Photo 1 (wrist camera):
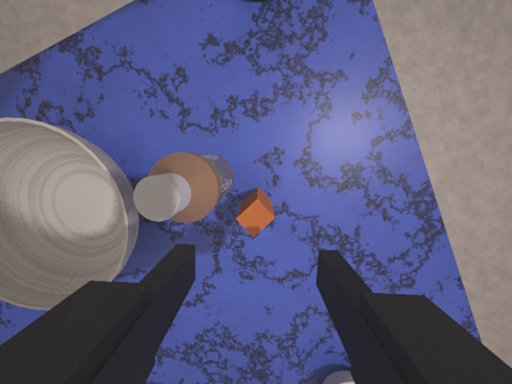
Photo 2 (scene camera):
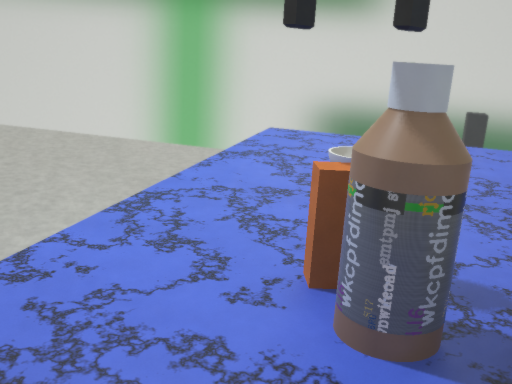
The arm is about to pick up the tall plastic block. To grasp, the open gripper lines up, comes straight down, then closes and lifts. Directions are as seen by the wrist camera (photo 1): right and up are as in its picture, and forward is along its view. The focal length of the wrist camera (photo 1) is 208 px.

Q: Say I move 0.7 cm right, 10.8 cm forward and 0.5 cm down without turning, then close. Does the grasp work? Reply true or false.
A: false

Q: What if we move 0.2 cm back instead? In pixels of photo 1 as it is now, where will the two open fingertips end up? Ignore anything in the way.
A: (195, 261) and (317, 266)

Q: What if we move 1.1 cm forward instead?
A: (202, 253) and (310, 258)
